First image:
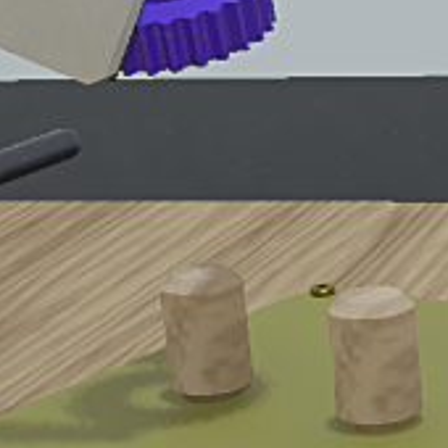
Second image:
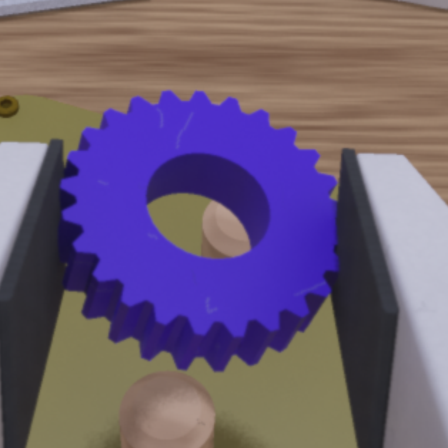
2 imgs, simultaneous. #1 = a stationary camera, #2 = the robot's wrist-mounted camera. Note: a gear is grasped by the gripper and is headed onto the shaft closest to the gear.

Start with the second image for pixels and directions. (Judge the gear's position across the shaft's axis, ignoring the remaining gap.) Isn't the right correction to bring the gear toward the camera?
Yes
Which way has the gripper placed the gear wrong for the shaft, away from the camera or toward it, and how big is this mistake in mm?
Away from the camera, 1 mm.
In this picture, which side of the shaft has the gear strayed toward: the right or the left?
It has strayed toward the right.
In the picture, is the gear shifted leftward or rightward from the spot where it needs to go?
It's shifted rightward.
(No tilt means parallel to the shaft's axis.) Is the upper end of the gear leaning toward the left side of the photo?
No
